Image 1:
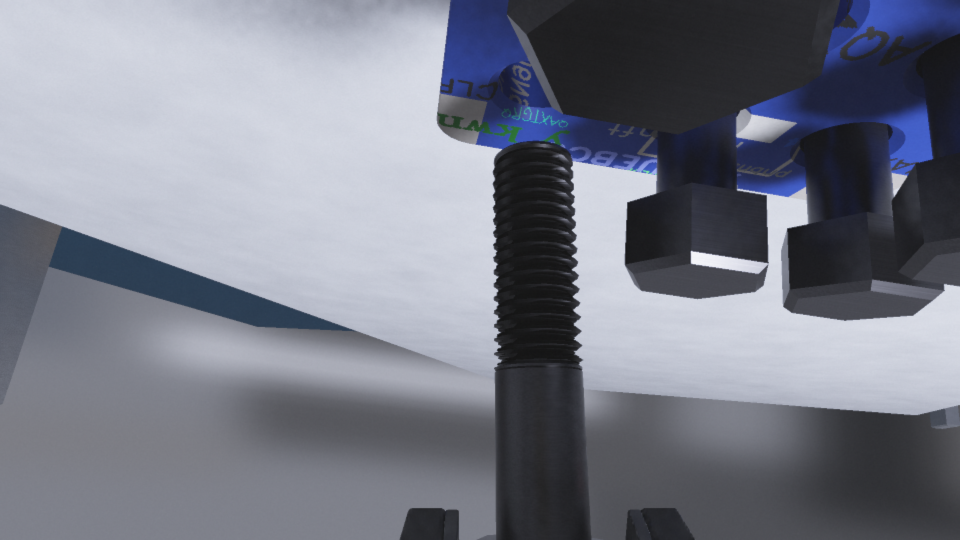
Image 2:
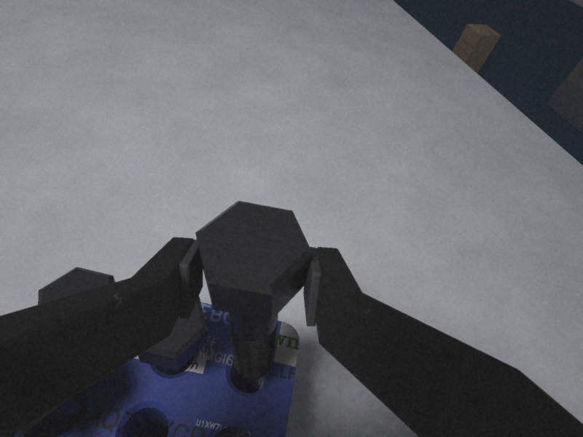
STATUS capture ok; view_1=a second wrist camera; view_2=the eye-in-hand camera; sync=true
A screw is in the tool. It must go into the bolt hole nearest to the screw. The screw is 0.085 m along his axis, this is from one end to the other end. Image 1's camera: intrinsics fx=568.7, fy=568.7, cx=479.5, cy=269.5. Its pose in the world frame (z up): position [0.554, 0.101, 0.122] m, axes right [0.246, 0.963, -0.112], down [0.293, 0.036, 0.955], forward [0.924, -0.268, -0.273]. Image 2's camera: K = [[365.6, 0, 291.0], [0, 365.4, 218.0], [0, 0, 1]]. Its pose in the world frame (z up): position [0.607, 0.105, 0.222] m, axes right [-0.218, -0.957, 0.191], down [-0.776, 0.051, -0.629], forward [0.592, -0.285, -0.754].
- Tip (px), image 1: (532, 158)
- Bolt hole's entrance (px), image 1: (538, 93)
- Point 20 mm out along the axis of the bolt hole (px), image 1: (530, 181)
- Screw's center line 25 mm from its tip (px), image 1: (535, 280)
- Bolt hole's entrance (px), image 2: (249, 371)
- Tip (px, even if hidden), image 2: (253, 360)
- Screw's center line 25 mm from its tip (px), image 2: (253, 337)
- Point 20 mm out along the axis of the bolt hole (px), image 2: (255, 355)
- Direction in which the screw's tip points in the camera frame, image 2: [-0.08, 0.63, 0.77]
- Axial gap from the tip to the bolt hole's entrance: 15 mm
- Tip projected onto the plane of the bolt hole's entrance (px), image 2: (249, 372)
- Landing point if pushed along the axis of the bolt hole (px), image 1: (538, 91)
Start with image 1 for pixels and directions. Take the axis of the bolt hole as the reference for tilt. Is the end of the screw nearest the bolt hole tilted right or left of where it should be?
left
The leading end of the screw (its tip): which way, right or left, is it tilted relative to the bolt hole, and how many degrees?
Left, 6°
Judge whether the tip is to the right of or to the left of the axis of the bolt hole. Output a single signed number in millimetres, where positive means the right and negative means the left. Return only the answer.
0
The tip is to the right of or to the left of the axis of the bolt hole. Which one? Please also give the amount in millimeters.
0 mm
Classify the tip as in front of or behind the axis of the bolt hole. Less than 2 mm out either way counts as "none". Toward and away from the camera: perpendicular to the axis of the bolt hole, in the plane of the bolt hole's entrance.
none
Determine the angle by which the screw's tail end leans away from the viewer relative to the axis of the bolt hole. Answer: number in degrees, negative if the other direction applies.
0
